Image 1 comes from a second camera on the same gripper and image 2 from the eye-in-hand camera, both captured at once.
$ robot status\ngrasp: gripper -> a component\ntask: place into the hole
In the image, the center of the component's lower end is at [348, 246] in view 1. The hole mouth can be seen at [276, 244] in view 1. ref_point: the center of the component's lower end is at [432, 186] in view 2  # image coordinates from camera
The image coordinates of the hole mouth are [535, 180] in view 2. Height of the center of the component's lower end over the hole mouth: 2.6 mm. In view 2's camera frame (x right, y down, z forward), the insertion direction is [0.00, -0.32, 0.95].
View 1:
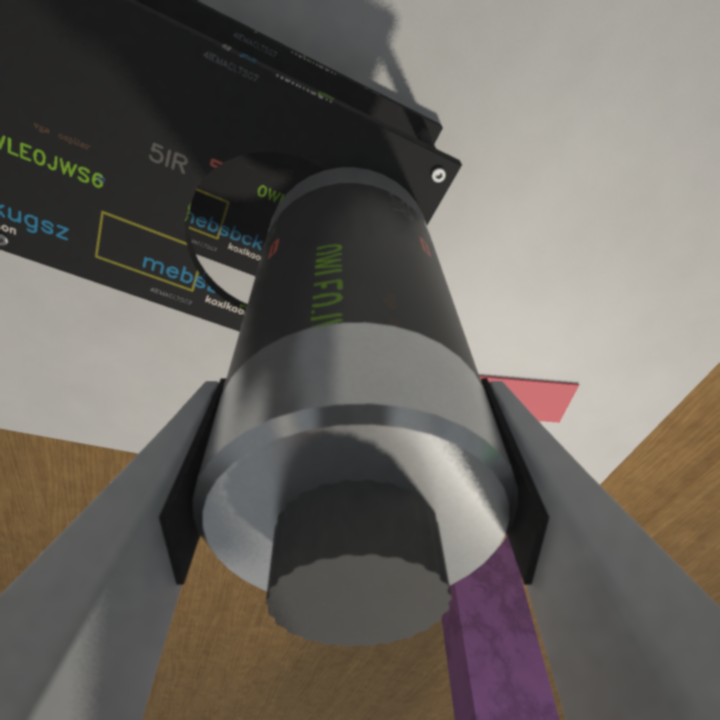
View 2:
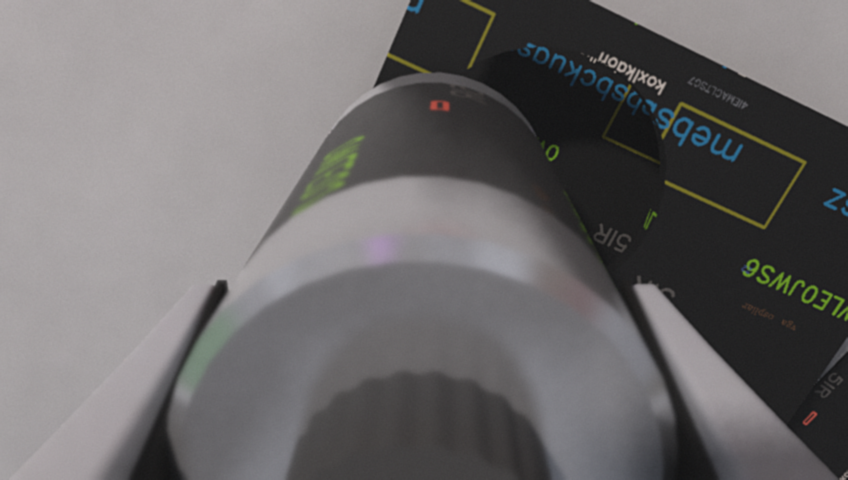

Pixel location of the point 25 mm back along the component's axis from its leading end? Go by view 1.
[349, 282]
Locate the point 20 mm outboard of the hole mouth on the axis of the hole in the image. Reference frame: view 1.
[269, 274]
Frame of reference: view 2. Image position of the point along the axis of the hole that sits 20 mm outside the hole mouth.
[548, 203]
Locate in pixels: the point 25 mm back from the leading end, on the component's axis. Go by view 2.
[430, 221]
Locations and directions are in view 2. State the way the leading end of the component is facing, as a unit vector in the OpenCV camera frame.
[0.02, -0.35, 0.94]
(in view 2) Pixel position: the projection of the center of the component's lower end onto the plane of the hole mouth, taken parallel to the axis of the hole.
[432, 183]
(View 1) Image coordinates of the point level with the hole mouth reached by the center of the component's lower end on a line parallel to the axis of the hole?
[348, 242]
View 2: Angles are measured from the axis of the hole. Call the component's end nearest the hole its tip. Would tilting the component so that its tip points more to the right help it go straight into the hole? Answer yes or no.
no
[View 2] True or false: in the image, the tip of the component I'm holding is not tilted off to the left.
True
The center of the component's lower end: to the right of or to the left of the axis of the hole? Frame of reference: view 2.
Left
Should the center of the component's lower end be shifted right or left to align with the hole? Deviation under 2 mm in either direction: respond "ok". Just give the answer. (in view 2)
Right
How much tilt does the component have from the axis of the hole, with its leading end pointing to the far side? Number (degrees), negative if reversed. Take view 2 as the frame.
-1
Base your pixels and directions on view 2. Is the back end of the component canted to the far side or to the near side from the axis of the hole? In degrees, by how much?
Far side, 1 degree
